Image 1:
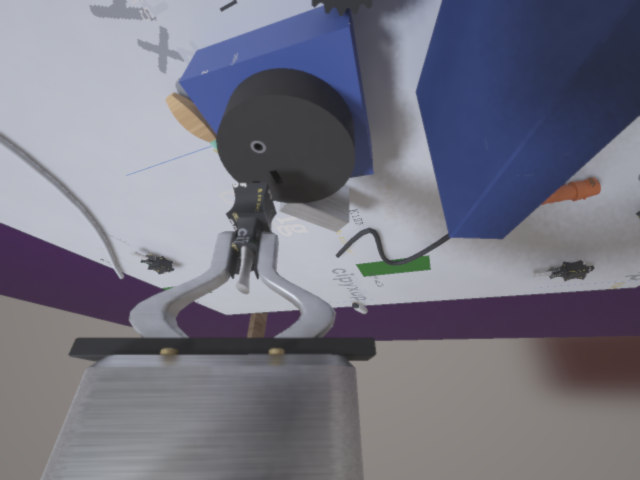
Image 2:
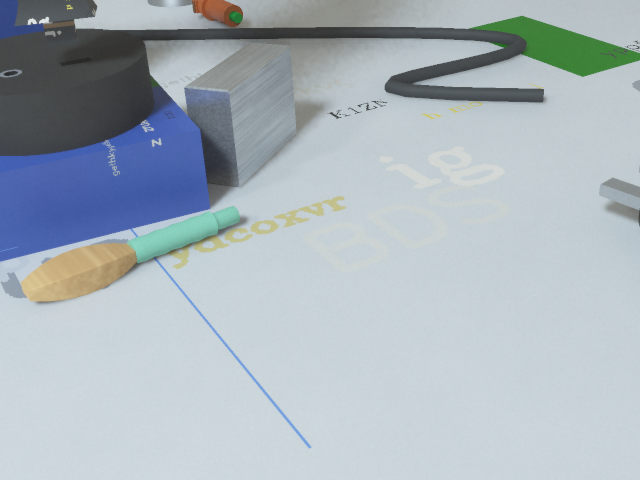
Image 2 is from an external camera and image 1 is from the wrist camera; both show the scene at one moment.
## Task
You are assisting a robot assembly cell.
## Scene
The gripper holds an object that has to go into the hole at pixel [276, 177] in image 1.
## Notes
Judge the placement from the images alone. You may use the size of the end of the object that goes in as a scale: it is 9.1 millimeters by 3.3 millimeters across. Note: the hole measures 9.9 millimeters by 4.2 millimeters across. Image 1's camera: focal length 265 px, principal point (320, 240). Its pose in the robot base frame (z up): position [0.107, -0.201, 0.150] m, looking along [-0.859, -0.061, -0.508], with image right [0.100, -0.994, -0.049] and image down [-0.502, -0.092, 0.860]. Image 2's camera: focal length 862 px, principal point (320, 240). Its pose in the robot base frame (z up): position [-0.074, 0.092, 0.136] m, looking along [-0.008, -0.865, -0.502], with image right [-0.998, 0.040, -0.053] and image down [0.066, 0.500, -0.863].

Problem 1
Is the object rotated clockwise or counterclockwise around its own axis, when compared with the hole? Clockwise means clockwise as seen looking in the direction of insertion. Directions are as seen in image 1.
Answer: Clockwise
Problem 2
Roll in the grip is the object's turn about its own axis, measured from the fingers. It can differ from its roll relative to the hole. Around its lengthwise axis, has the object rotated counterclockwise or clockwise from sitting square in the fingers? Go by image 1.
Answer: Counterclockwise
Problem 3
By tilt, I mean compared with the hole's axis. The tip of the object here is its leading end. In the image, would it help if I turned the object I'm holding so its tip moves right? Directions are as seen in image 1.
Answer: Yes
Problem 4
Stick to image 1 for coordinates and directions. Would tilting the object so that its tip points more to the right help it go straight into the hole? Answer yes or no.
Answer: yes
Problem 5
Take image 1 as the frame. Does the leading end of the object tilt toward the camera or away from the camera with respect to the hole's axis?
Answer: Away
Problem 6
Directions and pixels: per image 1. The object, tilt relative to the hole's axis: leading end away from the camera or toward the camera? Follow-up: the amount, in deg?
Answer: Away, 1.9°
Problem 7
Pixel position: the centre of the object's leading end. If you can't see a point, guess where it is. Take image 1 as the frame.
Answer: (258, 186)
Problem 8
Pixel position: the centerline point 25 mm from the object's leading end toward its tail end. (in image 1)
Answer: (252, 226)
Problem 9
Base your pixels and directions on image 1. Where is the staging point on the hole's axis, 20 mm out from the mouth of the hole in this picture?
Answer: (271, 206)
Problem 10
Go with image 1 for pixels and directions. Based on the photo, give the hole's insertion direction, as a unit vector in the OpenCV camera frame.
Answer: [0.05, -0.86, 0.51]
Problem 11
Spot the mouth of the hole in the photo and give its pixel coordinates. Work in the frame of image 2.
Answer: (76, 61)
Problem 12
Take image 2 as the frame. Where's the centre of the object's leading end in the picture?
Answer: (63, 43)
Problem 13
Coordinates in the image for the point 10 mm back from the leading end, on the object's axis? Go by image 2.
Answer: (56, 11)
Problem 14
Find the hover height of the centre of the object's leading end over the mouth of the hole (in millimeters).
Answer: 9 mm
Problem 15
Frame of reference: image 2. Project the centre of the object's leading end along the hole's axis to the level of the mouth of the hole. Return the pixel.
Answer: (68, 70)
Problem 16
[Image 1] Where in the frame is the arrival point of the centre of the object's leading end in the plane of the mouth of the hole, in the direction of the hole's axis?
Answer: (260, 174)
